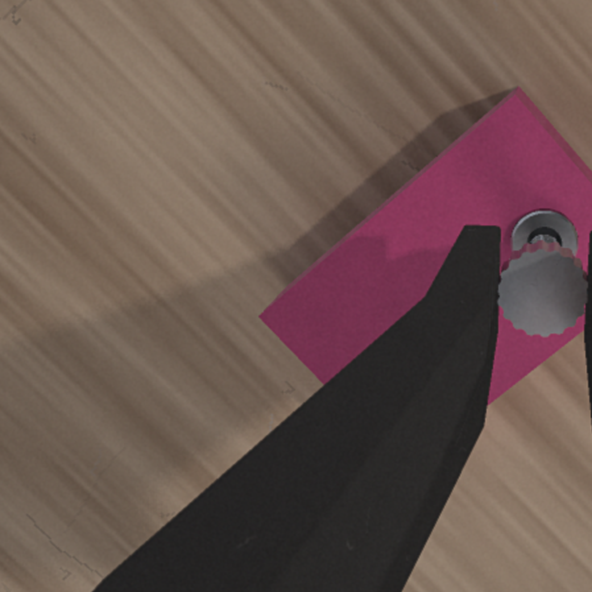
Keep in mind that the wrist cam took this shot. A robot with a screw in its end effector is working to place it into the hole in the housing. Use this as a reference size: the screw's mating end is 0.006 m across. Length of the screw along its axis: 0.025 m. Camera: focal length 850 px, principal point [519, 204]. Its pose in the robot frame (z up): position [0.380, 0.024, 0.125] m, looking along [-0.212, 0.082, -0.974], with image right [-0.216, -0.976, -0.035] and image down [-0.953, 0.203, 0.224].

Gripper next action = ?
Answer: It's lined up and straight, so slide it straight in.
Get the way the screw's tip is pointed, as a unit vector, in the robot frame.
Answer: [0.00, 0.00, -1.00]
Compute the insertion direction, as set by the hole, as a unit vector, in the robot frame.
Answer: [0.00, 0.00, -1.00]
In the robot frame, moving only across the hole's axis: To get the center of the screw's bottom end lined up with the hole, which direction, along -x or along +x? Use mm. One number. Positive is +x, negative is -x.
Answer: 0.3
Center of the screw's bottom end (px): [543, 249]
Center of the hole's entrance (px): [544, 244]
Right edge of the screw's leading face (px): [559, 249]
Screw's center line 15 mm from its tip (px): [543, 274]
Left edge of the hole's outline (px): [526, 243]
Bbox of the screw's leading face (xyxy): [528, 234, 559, 264]
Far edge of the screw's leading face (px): [543, 264]
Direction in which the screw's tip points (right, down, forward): [0.03, -0.22, 0.97]
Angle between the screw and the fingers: 3°
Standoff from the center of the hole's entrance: 2.6 mm
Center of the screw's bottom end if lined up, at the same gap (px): [544, 247]
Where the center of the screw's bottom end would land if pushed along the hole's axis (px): [544, 245]
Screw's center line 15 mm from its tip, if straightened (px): [543, 274]
